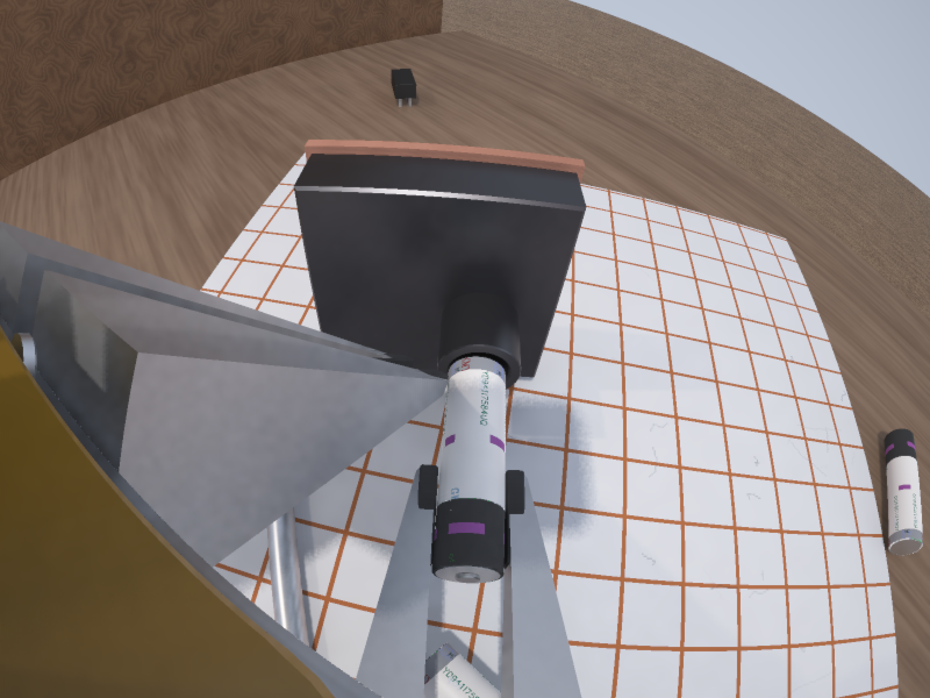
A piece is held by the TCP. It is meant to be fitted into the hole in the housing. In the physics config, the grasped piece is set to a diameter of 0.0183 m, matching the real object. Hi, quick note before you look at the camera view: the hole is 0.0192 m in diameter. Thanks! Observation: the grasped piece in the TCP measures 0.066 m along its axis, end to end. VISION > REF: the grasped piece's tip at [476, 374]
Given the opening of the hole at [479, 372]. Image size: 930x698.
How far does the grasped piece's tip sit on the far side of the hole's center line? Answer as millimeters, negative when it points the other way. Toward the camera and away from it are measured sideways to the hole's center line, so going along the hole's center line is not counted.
-1

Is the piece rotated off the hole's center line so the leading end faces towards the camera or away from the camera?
away

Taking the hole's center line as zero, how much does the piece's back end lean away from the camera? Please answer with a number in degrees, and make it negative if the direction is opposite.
-2

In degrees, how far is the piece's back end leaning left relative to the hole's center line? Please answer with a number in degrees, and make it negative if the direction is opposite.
1

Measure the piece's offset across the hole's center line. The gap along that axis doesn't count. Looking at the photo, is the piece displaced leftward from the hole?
Yes

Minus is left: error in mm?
-1 mm

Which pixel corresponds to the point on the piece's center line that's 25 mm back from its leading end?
[473, 441]

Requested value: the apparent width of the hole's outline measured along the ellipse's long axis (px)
59

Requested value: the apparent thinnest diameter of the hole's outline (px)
35

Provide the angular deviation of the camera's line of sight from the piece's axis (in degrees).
52

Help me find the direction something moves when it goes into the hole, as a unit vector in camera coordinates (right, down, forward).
[0.04, -0.78, 0.62]

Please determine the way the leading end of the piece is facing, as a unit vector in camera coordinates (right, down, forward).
[0.05, -0.76, 0.64]

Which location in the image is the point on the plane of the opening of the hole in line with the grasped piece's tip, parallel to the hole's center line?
[476, 370]
